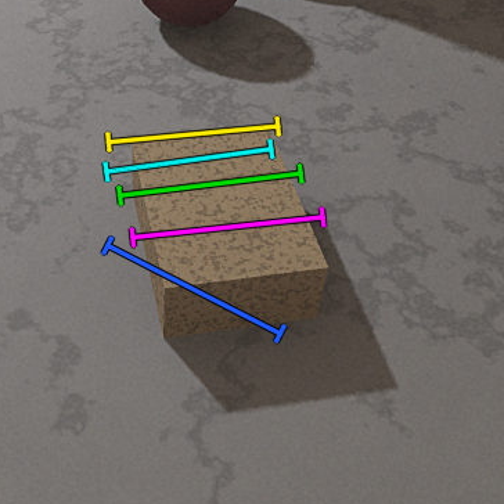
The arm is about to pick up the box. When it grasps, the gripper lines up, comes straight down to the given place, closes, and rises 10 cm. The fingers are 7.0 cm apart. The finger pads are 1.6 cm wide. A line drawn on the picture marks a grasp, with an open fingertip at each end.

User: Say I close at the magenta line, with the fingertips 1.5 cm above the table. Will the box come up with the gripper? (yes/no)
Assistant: yes
